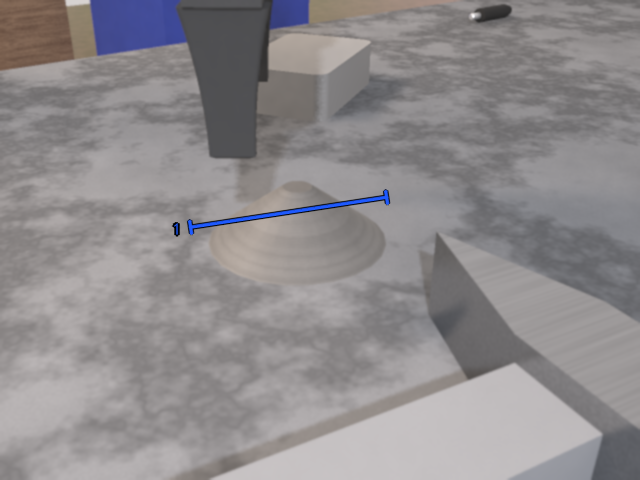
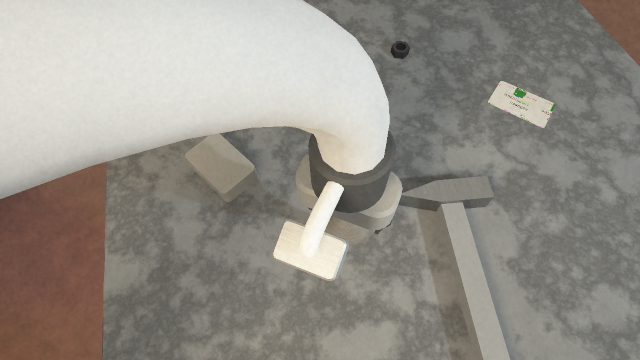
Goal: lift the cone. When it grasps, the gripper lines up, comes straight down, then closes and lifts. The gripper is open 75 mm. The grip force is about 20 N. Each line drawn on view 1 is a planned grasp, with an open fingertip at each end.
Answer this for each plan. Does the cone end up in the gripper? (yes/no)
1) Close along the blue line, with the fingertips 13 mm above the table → no
